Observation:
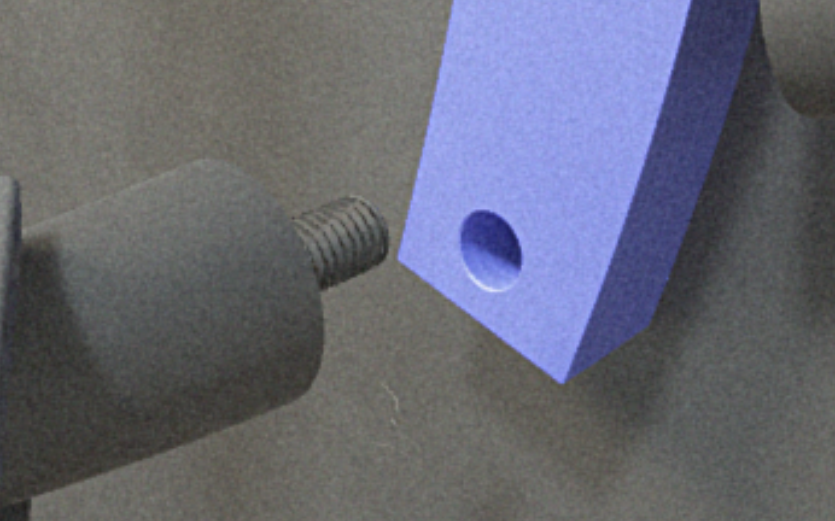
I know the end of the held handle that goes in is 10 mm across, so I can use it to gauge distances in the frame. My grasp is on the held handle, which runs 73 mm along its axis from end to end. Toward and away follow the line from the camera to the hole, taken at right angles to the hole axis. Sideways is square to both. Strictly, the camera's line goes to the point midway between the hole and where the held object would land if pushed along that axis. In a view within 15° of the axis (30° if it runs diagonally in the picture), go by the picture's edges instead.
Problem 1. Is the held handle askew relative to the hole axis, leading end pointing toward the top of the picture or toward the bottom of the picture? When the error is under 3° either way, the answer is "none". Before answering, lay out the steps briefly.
Leading end at (363, 230)
30 mm back along its center line: (166, 312)
If it were straight, that would be at (163, 303)
The difference has a component of 9.8 px toward the bottom of the picture
At about 8.99 px/mm, that's 9.8 / 8.99 = 1.1 mm
Its back end leans asin(1.1 / 30) = 2° that way, so its leading end points toward the top of the picture
Final answer: none
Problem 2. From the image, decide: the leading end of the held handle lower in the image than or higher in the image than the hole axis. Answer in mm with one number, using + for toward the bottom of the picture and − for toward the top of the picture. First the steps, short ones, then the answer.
Leading end at (363, 230), hole at (489, 251)
Gap along the axis ≈ 19.9 mm
Pushed straight in, it lands at (467, 189)
Its miss has a component of 65.7 px toward the top of the picture
Scale that way ≈ 7.2 px/mm
Offset = 65.7 / 7.2 = 9.1 mm
Final answer: -9.1
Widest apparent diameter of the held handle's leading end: 75 px
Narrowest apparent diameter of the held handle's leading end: 48 px
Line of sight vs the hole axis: 45°
